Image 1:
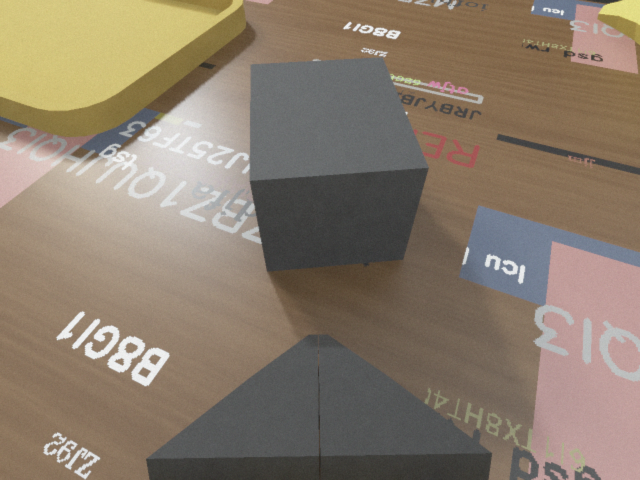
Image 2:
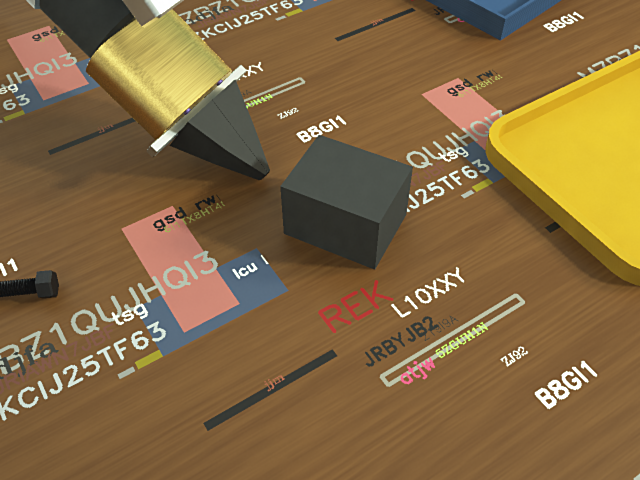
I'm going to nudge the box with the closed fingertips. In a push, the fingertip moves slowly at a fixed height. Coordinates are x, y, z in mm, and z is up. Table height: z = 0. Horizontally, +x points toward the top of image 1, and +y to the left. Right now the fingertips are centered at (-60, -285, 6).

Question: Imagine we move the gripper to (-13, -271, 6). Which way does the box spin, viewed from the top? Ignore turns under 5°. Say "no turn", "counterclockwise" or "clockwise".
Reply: clockwise
